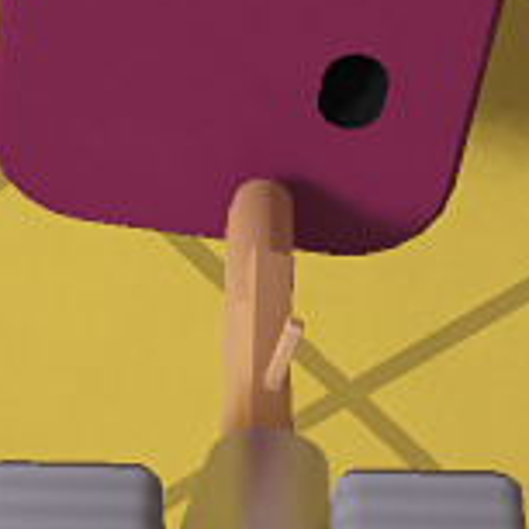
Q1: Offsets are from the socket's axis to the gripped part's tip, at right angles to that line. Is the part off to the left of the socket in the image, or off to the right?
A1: It's off to the left.
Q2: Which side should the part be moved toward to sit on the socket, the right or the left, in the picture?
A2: right
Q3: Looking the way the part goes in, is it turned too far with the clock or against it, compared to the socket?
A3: With it
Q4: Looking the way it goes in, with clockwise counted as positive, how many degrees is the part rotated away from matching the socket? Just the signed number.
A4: +8
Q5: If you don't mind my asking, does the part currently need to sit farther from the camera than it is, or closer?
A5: closer
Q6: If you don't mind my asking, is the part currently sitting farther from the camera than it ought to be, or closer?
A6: farther
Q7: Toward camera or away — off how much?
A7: 7.3 mm away from the camera.
